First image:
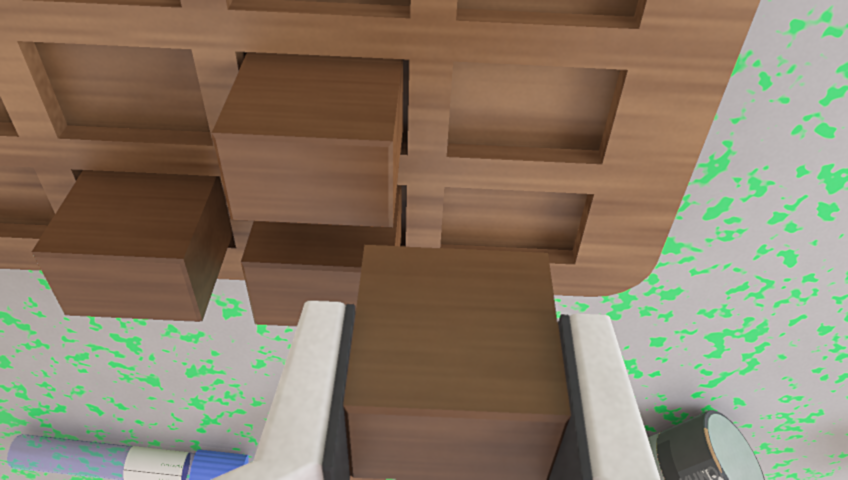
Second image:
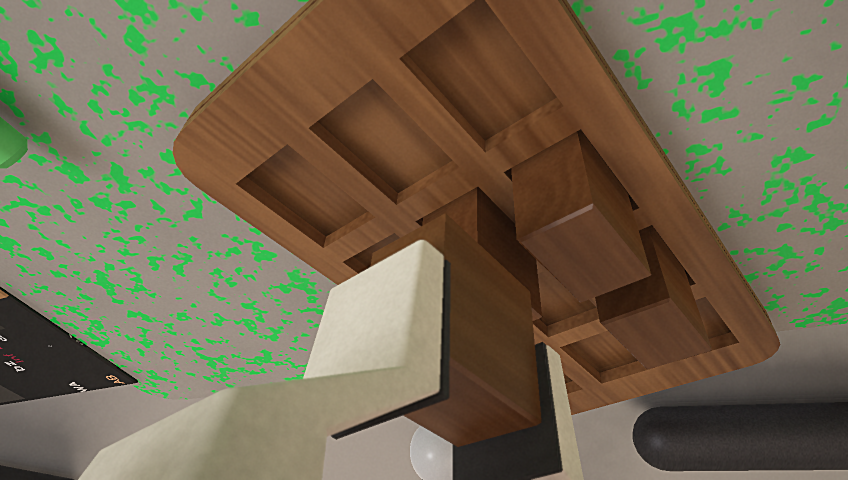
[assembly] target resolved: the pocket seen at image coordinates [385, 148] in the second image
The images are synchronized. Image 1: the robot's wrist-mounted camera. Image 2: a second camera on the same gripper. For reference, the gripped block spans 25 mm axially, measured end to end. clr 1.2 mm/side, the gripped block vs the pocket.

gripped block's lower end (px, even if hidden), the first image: (452, 285)
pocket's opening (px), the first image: (532, 115)
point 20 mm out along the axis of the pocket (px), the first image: (543, 196)
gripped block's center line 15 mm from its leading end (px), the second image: (451, 344)
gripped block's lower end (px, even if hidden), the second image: (453, 270)
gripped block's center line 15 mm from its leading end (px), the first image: (452, 375)
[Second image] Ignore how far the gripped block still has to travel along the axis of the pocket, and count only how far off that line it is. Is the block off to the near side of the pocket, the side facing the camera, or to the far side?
far
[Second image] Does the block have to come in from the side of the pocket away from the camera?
Yes
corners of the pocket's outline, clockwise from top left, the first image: (453, 61), (628, 69), (602, 164), (446, 157)
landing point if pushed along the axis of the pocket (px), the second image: (456, 163)
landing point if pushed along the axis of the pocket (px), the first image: (453, 158)
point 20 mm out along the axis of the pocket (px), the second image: (373, 216)
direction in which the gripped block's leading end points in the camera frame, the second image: [0.06, -0.72, 0.69]
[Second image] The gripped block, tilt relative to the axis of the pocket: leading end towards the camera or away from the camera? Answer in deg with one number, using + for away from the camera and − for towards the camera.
0
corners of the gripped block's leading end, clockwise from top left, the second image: (377, 250), (445, 214), (525, 288), (460, 316)
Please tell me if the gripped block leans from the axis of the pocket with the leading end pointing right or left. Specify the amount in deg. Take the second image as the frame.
0°
